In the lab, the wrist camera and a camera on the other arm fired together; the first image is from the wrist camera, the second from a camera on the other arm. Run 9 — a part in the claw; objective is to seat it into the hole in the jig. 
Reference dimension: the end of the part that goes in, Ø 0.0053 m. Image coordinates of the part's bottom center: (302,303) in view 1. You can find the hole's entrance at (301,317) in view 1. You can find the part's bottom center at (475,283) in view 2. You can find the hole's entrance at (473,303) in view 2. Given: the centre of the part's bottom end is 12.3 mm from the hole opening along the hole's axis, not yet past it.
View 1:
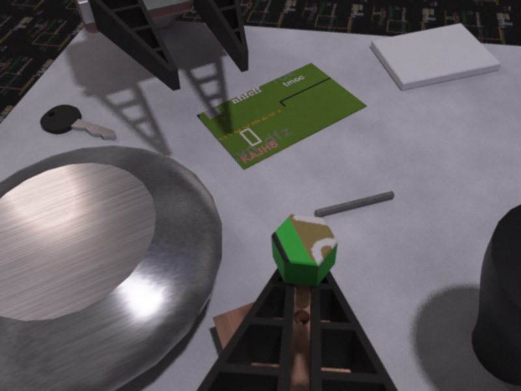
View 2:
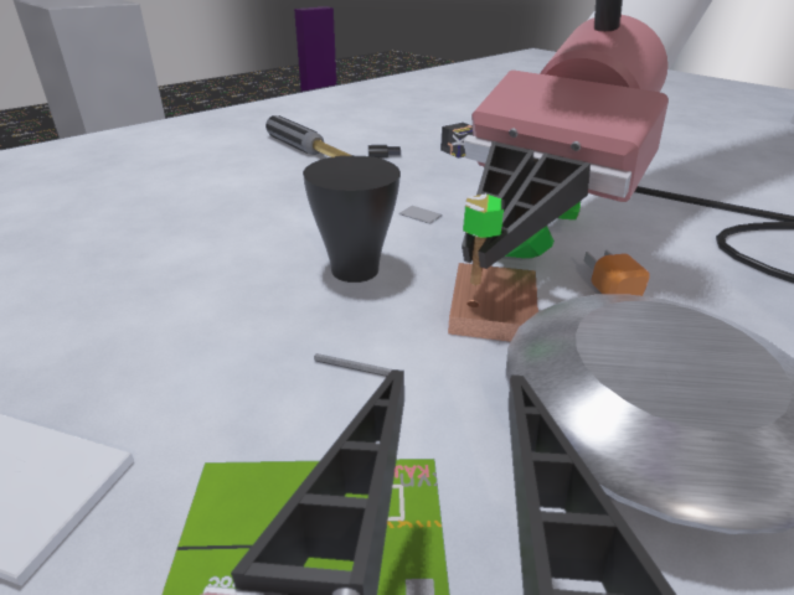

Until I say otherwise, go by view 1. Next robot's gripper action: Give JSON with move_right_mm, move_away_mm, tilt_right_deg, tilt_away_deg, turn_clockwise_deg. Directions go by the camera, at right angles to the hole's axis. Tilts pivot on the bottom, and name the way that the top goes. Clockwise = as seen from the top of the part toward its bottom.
{"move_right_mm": -0.1, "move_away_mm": 0.0, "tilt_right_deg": 0, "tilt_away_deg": 0, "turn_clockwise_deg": 0}
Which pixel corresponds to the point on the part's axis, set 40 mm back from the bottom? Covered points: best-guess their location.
(303,243)
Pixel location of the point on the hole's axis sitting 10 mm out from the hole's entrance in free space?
(302,305)
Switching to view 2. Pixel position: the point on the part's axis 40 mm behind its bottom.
(484,208)
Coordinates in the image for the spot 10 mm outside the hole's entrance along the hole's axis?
(475,287)
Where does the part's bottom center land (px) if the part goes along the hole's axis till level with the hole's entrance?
(472,303)
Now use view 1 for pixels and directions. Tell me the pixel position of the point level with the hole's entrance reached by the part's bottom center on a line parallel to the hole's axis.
(301,317)
